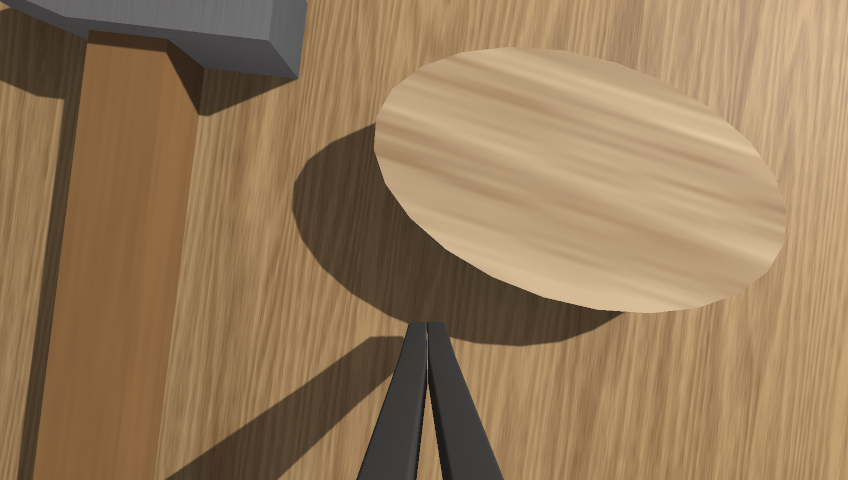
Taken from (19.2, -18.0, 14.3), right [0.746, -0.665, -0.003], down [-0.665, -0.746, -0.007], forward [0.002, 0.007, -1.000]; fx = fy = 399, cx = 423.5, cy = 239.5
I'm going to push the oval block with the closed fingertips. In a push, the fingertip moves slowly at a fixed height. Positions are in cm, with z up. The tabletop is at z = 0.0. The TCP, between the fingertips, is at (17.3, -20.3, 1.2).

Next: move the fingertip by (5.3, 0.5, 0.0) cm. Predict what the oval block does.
It slides along with almost no turn.
